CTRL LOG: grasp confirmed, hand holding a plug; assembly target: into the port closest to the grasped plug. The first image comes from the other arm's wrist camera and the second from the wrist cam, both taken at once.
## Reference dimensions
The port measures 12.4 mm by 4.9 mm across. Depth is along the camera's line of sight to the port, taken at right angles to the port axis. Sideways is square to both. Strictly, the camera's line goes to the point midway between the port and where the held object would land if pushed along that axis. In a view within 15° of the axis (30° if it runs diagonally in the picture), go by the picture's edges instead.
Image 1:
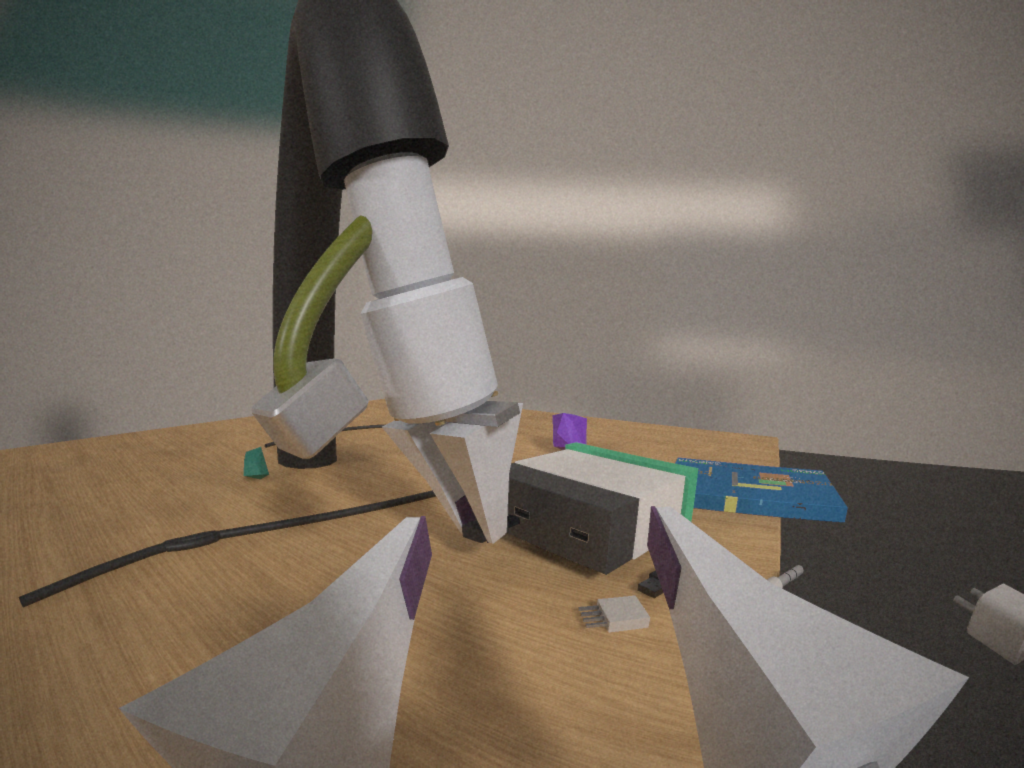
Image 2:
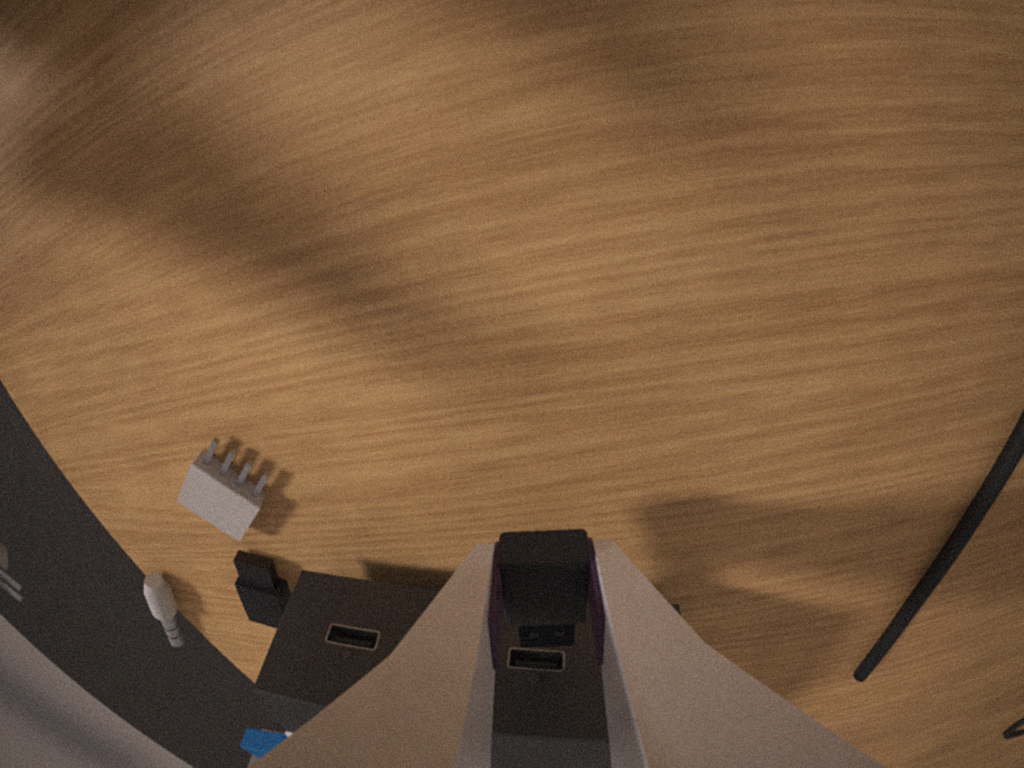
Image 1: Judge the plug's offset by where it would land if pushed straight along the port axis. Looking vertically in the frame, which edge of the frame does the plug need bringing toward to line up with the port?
The top edge
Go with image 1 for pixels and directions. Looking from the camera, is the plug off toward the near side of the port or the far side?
Far side
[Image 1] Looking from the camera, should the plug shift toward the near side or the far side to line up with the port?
Near side
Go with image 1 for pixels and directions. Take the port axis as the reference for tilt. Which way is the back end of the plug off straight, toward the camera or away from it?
Toward the camera, by 3°.
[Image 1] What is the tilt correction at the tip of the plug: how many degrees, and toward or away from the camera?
3° toward the camera
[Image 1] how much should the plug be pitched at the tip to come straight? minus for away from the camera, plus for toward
+3°
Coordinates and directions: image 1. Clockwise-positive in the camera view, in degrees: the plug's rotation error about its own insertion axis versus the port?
-5°
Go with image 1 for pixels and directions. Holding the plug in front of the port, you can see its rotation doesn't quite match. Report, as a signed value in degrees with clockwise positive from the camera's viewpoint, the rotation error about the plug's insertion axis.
-5 degrees
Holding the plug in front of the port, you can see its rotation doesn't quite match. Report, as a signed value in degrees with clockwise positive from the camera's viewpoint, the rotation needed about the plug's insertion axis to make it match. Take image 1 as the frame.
+5 degrees
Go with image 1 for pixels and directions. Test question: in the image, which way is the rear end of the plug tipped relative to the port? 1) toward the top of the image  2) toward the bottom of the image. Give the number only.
2
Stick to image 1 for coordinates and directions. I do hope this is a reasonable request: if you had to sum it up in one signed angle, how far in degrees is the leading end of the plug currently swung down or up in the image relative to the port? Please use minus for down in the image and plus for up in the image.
+2°
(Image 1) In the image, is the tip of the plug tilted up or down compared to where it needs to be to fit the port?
up
